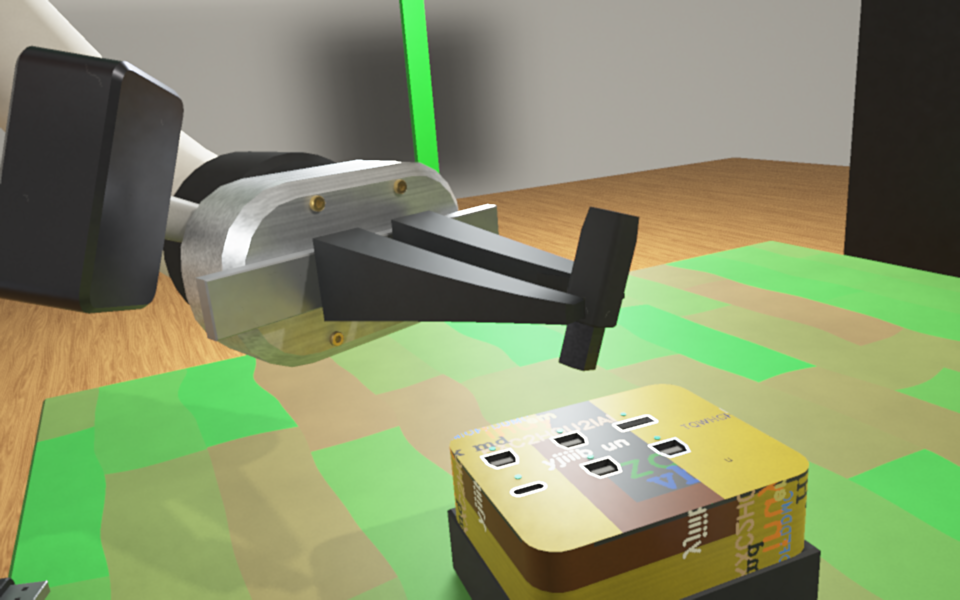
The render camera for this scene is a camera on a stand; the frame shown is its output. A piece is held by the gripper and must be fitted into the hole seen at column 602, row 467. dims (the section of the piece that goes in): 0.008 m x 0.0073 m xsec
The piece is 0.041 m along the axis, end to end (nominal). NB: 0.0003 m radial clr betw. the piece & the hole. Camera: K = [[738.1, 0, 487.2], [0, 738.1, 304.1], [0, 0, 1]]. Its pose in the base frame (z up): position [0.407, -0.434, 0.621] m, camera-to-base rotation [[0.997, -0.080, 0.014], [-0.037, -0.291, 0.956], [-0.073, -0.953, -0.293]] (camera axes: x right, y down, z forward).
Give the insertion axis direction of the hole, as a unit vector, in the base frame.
[0.00, 0.00, -1.00]

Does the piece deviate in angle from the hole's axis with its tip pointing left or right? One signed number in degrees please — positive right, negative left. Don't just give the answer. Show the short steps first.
Tip at (578, 366)
30 mm back along its center line: (604, 253)
If it were straight, that would be at (573, 253)
The difference has a component of 31.4 px right
At about 4.06 px/mm, that's 31.4 / 4.06 = 7.7 mm
Its rear end leans asin(7.7 / 30) = 15° that way, so its tip points left
Answer: -15

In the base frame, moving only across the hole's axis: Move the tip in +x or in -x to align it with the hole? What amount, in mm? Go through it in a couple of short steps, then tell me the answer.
Move right ≈ 5.5 mm, along [0.99, -0.15, 0.00]
Move away from the camera ≈ 7.6 mm, along [0.15, 0.99, 0.00]
x: 5.5 × 0.99 + 7.6 × 0.15 = 6.6 mm
Answer: 6.6 mm +x

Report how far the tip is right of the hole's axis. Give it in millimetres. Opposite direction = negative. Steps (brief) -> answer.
Tip at (578, 366), hole at (602, 467)
Gap along the axis ≈ 33.8 mm
Pushed straight in, it lands at (582, 482)
Its miss has a component of 20.3 px left
Scale that way ≈ 3.66 px/mm
Offset = 20.3 / 3.66 = 5.5 mm
Answer: -5.5

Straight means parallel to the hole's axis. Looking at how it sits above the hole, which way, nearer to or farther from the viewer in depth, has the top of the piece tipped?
Away from the viewer

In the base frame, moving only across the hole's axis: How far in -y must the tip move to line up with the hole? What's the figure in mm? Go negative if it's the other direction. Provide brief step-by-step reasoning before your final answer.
Move right ≈ 5.5 mm, along [0.99, -0.15, 0.00]
Move away from the camera ≈ 7.6 mm, along [0.15, 0.99, 0.00]
y: 5.5 × -0.15 + 7.6 × 0.99 = 6.7 mm
Answer: -6.7

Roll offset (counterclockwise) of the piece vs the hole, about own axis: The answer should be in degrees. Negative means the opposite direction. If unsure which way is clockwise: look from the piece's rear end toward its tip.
25

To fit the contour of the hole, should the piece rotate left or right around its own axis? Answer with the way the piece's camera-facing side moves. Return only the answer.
Left

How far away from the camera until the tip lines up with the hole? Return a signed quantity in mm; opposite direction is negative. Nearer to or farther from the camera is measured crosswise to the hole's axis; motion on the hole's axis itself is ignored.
7.6

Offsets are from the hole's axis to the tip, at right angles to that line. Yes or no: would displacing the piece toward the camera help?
No

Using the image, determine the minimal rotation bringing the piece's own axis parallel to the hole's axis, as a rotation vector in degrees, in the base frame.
[7, -16, 0]

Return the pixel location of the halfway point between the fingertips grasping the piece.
(600, 301)

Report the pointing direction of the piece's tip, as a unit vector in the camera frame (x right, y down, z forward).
[-0.20, 0.96, 0.17]

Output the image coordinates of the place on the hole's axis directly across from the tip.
(599, 355)
